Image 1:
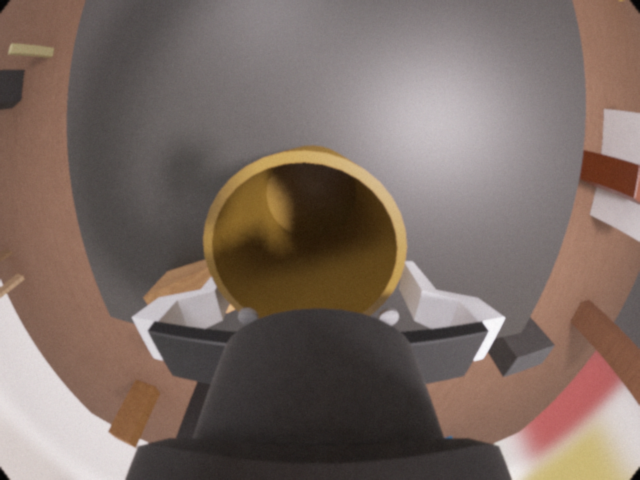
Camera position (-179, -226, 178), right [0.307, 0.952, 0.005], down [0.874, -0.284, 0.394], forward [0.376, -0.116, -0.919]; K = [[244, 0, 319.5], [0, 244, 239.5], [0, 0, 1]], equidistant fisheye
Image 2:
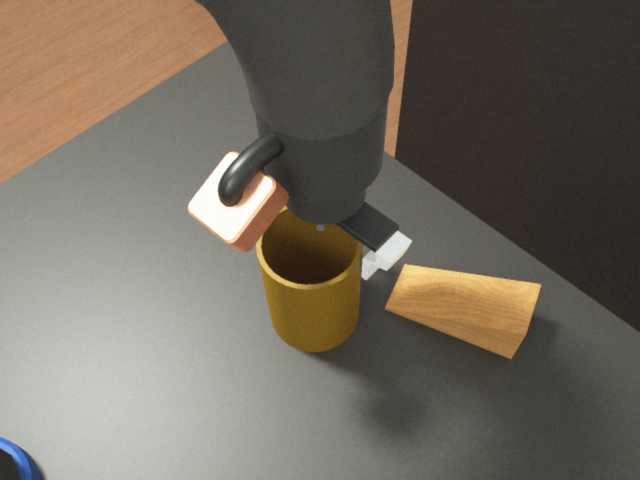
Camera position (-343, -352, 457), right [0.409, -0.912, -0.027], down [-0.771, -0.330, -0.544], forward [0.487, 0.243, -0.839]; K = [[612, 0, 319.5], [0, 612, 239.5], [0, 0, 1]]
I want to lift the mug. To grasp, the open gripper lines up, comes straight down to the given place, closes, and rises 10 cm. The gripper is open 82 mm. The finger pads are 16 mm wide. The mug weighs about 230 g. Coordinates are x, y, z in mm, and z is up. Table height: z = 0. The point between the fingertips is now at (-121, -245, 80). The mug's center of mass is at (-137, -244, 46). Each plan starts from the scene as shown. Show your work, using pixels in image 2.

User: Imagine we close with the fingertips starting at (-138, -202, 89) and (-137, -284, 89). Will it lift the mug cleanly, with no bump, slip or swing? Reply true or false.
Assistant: Open fingertips: (261, 229) and (367, 267)
Their height above the table: 89 mm
Way in: clear.
The fingers overlap it by 15 mm from their tips.
Width at the pads: 71 mm
Once gripped, the pads press on it head-on.
Weight: about 230 g
Center of mass: (315, 276), 2 mm horizontally from the middle of where it's gripped
The pads can hold that.
Answer: true

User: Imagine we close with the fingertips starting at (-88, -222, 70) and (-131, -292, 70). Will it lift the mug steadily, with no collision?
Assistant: Open fingertips: (316, 202) and (379, 277)
Their height above the table: 70 mm
Way in: clear.
The fingers overlap it by 34 mm from their tips.
Width at the pads: 35 mm
Once gripped, the pads press on it head-on.
Weight: about 230 g
Center of mass: (315, 276), 28 mm horizontally from the middle of where it's gripped
The pads can hold that.
Answer: Yes.

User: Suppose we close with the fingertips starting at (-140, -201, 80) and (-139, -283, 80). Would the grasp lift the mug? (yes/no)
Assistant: Open fingertips: (260, 237) and (363, 275)
Their height above the table: 80 mm
Way in: clear.
The fingers overlap it by 24 mm from their tips.
Width at the pads: 72 mm
Once gripped, the pads press on it head-on.
Weight: about 230 g
Center of mass: (315, 276), 3 mm horizontally from the middle of where it's gripped
The pads can hold that.
Answer: yes
